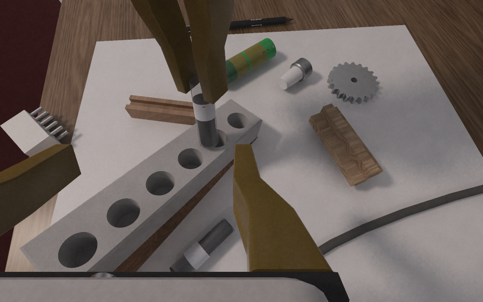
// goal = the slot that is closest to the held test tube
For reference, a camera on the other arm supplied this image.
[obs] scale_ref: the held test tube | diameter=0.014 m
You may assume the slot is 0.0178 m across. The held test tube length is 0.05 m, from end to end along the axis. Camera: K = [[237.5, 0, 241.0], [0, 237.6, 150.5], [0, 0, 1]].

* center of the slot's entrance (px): (216, 137)
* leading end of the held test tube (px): (209, 142)
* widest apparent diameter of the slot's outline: 23 px
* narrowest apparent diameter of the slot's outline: 18 px
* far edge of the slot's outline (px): (217, 129)
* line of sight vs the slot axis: 39.6°
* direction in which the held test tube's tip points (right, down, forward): [0.00, 0.72, 0.69]
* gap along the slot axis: 2 mm
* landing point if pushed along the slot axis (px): (208, 144)
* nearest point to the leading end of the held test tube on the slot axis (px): (216, 136)
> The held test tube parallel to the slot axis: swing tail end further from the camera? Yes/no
no
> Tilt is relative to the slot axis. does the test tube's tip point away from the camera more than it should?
no
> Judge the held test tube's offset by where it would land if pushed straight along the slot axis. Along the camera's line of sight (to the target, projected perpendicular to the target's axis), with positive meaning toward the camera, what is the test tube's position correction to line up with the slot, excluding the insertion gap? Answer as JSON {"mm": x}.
{"mm": -7}
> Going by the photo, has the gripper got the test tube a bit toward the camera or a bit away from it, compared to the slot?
A bit toward the camera, 7 mm.
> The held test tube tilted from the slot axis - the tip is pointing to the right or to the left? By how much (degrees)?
right, 9.1°
